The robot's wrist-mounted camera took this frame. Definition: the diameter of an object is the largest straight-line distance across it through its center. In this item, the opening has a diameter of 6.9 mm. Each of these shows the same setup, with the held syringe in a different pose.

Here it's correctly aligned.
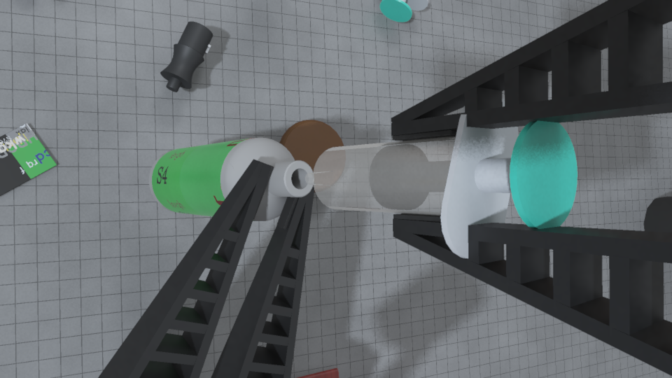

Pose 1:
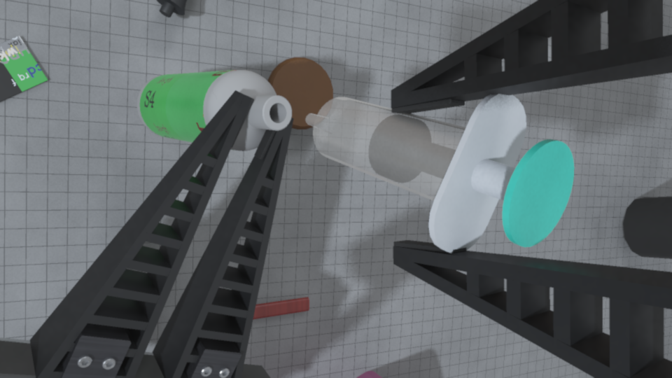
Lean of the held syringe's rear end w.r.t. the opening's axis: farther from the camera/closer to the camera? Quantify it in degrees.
0 deg

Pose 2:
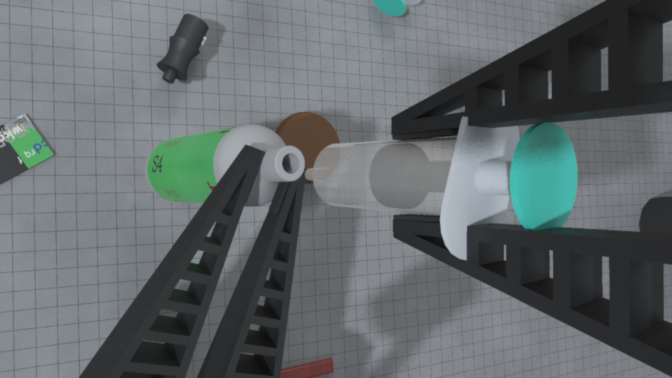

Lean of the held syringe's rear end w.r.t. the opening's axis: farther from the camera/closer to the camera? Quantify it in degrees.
0 deg

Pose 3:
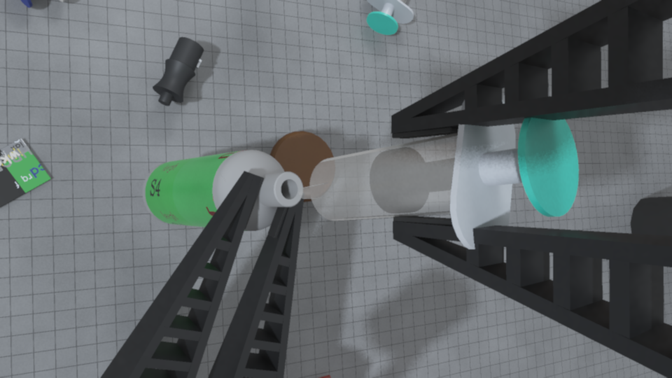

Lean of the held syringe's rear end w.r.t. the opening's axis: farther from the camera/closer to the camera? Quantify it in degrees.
Farther, 3 deg

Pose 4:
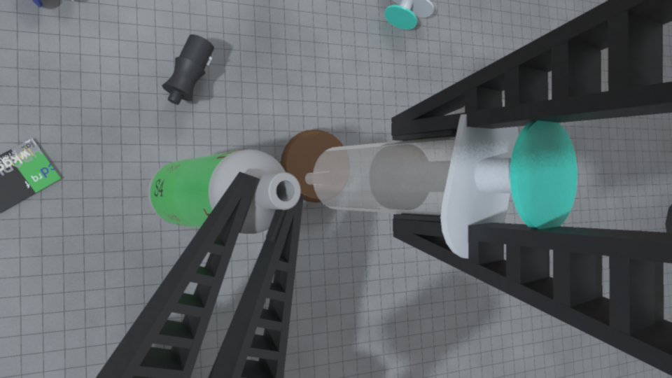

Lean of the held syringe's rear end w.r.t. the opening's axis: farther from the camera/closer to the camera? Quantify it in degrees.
Farther, 3 deg

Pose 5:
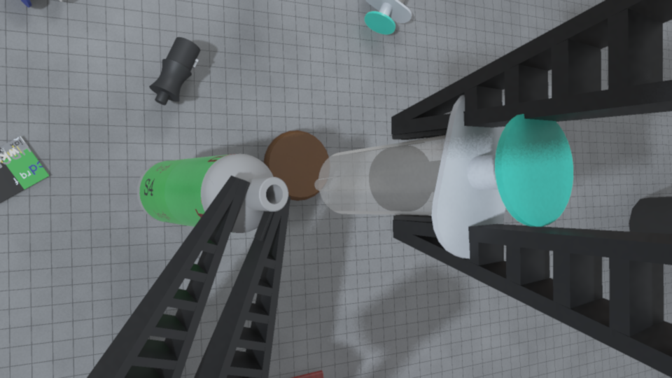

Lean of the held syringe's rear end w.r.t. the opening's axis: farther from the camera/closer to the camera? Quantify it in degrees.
Closer, 5 deg

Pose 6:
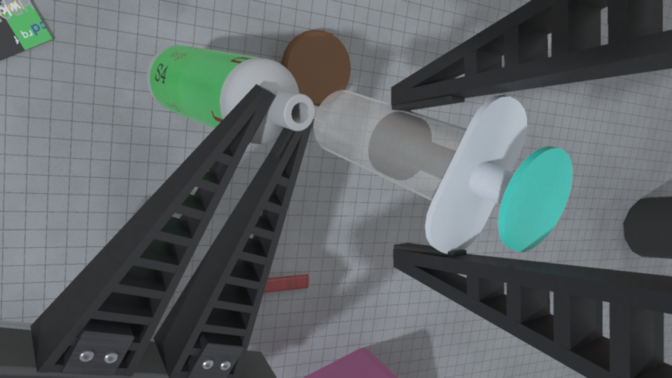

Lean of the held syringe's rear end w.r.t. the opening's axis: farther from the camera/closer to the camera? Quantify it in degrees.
Farther, 1 deg

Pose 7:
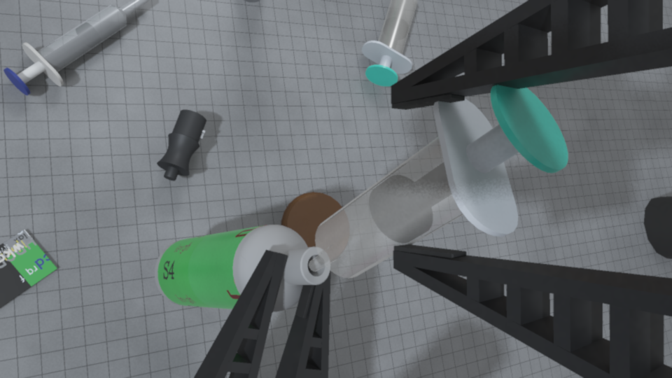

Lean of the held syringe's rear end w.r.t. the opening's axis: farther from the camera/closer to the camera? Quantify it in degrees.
Farther, 1 deg
